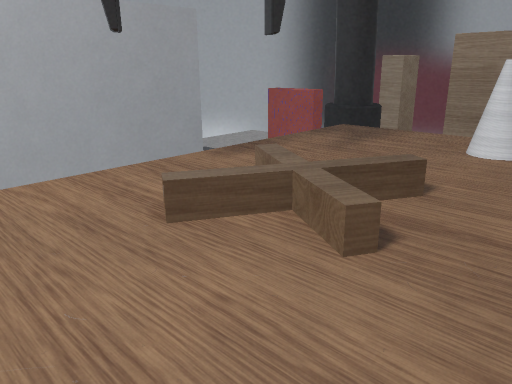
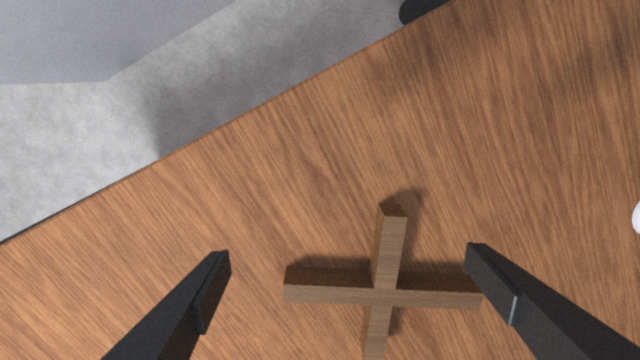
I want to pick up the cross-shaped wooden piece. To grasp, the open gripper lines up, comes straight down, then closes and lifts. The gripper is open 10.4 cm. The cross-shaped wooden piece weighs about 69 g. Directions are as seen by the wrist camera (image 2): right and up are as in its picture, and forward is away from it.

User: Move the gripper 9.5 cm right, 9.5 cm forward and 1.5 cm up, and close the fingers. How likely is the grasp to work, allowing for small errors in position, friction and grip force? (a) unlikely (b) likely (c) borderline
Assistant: a

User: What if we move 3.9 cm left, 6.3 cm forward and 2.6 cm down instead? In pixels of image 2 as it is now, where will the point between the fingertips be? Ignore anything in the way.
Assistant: (278, 271)

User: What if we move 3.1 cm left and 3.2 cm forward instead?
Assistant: (285, 242)

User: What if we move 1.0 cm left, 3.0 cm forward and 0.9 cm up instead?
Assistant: (324, 227)
